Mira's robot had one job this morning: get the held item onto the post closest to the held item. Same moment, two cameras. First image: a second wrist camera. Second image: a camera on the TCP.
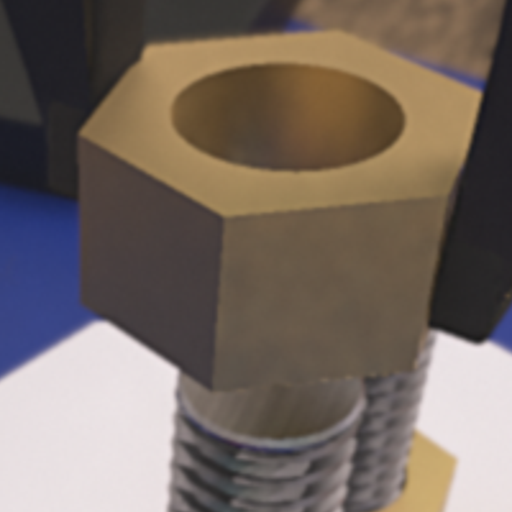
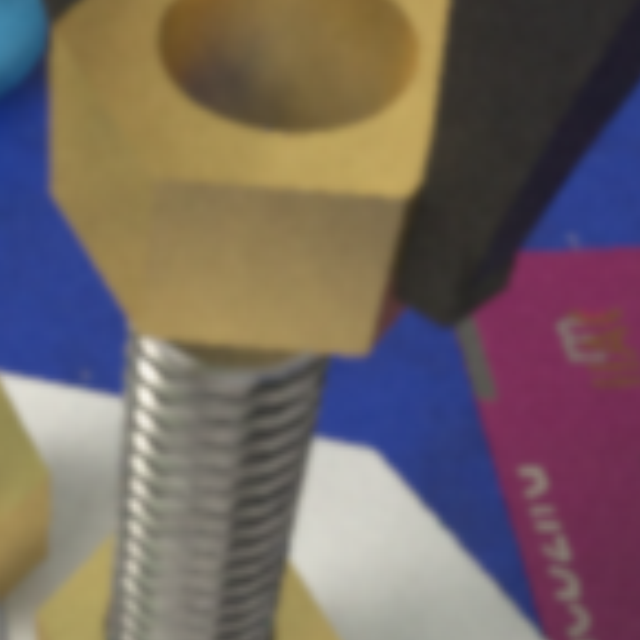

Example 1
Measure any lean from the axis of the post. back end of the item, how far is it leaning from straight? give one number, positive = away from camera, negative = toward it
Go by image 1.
+3.0°
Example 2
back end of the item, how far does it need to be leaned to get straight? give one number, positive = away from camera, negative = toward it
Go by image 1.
-3.0°
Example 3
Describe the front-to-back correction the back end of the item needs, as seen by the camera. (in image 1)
Leaning toward the camera
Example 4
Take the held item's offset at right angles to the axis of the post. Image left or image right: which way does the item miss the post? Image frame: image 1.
Image left
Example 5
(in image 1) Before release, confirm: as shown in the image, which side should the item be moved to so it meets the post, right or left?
Right
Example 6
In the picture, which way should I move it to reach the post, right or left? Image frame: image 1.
right
